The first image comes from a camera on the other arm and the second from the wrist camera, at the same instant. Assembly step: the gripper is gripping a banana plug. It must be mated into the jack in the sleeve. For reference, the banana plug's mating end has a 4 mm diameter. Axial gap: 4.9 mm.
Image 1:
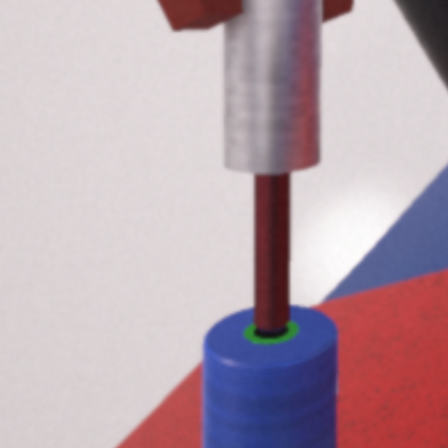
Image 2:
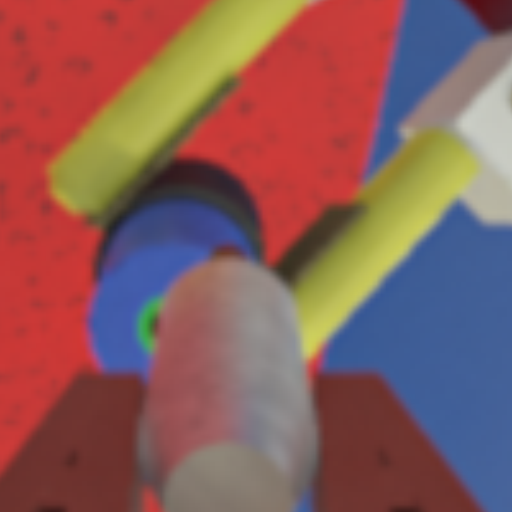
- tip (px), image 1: (271, 326)
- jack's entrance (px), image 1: (271, 331)
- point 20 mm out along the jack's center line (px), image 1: (271, 167)
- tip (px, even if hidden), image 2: (228, 263)
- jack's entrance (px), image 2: (172, 328)
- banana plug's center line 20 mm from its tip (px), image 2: (228, 334)
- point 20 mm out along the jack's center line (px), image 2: (162, 406)
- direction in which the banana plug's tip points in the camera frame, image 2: [0.00, -0.36, 0.93]
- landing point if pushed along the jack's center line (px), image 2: (228, 250)
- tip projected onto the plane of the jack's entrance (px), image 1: (271, 370)
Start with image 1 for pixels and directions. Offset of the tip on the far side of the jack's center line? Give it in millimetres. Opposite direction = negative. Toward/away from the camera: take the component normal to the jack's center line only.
-9.1
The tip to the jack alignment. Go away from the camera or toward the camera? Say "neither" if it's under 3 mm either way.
away
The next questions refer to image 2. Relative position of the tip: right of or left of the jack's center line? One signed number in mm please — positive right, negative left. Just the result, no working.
+4.6
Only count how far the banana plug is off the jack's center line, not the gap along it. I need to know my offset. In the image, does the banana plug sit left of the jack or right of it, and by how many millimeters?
Right of it, 4.6 mm
